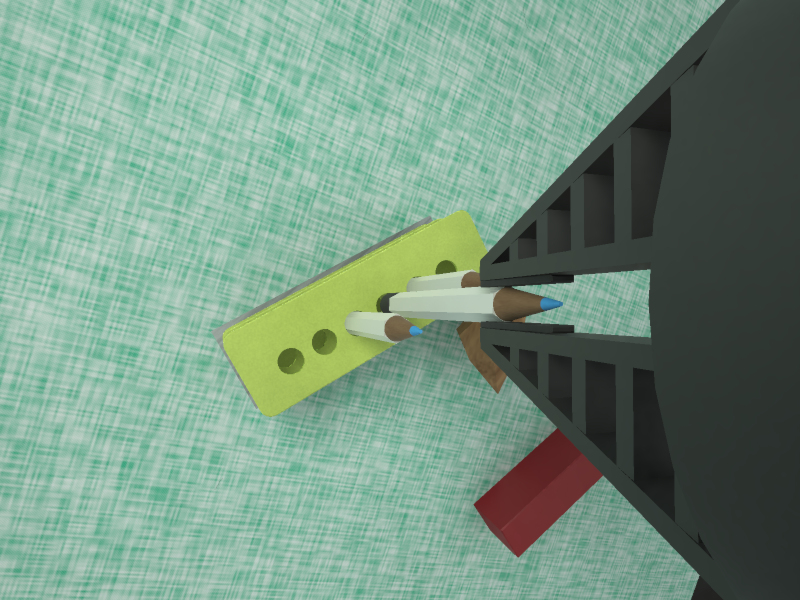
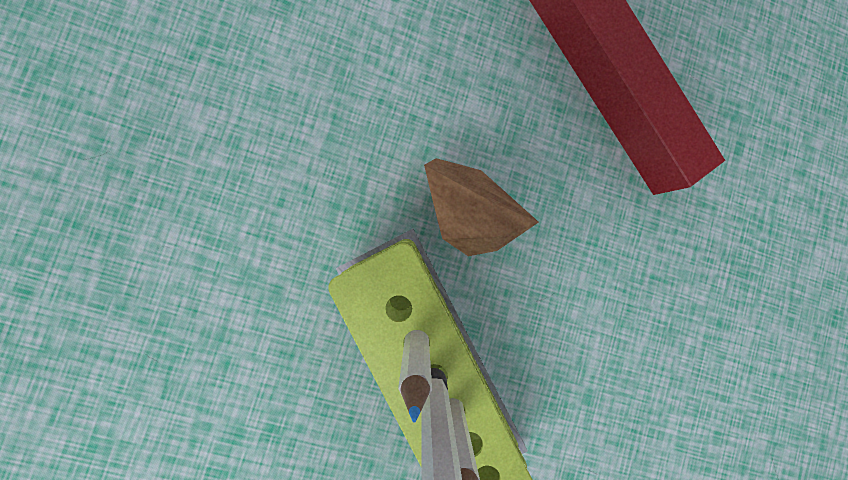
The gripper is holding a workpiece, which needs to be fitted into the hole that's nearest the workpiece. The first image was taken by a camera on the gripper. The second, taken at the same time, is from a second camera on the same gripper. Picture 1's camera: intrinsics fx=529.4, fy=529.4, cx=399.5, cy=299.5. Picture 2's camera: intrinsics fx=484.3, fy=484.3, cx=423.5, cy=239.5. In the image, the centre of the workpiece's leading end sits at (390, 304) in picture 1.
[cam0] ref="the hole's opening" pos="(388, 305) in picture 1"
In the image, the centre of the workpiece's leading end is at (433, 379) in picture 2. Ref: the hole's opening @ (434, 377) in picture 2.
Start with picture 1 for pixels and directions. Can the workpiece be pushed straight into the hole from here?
Yes. It's lined up and straight, so guide it straight in.
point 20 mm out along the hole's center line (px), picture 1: (406, 305)
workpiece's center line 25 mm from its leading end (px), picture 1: (414, 304)
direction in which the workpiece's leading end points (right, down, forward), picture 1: [-0.32, 0.01, 0.95]
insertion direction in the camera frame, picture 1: [-0.32, 0.01, 0.95]
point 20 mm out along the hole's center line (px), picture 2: (436, 398)
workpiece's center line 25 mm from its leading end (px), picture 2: (436, 407)
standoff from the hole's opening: 2 mm
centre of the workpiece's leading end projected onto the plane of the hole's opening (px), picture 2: (433, 377)
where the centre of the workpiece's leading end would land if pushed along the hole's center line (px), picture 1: (388, 304)
